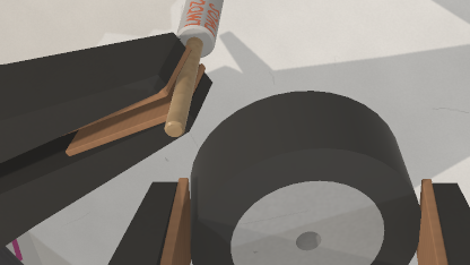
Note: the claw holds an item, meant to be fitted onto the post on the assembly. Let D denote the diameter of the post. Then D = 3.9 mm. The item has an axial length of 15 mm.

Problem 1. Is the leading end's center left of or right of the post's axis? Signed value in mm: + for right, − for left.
23.5

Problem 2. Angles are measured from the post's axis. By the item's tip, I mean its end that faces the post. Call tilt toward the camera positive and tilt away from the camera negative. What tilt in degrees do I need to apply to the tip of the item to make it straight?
+2°

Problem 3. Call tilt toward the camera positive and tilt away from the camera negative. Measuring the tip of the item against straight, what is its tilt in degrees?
-2°

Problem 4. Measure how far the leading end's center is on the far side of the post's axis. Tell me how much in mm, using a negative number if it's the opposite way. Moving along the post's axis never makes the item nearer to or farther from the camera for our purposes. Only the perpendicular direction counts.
-4.0

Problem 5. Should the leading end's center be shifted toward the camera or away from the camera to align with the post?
Away

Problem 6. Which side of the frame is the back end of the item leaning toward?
Right

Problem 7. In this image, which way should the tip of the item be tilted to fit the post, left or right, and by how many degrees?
Right, 8 degrees
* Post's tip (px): [174, 130]
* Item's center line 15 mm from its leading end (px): [308, 239]
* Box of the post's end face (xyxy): [166, 124, 182, 136]
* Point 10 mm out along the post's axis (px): [165, 166]
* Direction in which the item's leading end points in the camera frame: [-0.15, -0.43, 0.89]
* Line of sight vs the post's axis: 41°
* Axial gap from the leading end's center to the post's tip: 12.8 mm
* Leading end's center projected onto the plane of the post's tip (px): [297, 128]
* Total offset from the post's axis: 23.8 mm
